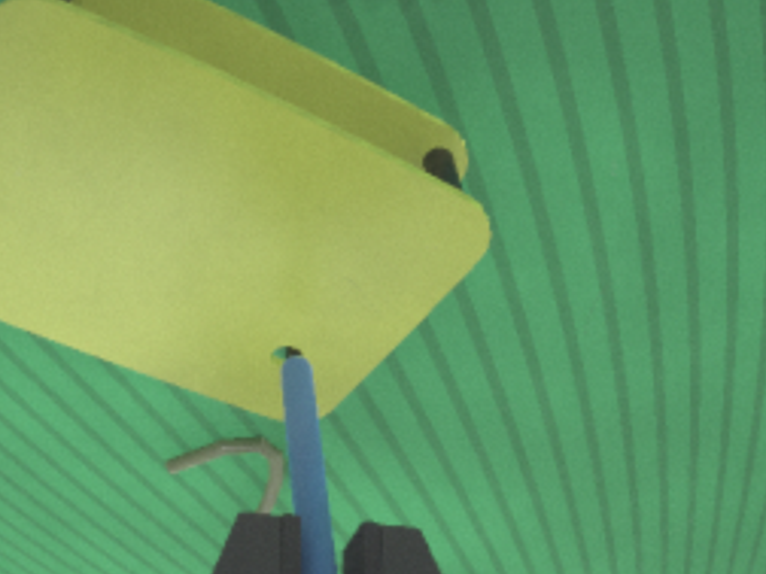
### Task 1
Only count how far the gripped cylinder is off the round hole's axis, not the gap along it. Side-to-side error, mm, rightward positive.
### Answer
1.2 mm
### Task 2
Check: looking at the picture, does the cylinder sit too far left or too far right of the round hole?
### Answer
Too far right
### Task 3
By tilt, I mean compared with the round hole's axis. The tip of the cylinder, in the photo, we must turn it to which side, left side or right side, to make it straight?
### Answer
right
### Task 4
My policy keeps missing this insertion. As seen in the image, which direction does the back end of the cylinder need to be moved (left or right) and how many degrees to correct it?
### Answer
Left, 5 degrees
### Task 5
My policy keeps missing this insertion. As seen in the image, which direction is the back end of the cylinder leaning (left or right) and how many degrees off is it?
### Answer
Right, 5 degrees
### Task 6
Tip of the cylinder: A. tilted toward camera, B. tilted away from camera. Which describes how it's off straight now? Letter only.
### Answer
A
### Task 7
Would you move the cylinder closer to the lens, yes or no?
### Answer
No
